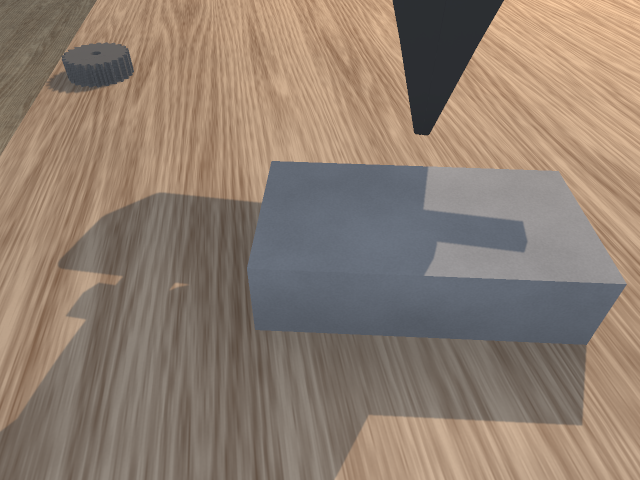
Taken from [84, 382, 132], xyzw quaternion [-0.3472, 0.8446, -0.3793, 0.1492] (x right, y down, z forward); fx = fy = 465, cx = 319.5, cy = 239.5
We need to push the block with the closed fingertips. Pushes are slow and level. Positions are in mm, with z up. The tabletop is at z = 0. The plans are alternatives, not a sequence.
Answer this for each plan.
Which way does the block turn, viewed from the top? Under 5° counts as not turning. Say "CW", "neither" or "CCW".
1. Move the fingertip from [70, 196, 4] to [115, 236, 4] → neither
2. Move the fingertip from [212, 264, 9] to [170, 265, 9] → CCW
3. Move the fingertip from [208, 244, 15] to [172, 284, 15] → CCW
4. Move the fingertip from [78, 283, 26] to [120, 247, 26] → CCW
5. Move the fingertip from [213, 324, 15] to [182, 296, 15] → neither
